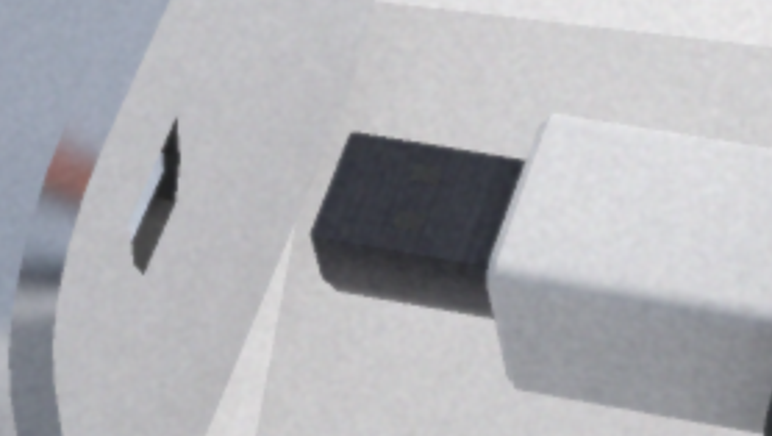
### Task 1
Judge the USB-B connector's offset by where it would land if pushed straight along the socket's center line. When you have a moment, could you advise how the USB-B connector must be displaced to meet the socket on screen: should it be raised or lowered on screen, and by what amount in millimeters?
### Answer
Lowered, 2 mm
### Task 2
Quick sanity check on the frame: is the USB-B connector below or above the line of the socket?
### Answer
Above
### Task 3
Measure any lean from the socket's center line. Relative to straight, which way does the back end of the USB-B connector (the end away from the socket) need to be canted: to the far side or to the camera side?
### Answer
Far side
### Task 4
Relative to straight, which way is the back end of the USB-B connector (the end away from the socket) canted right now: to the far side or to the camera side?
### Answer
Camera side
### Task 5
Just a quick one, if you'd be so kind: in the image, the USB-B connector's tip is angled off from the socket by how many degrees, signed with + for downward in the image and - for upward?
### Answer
+5°
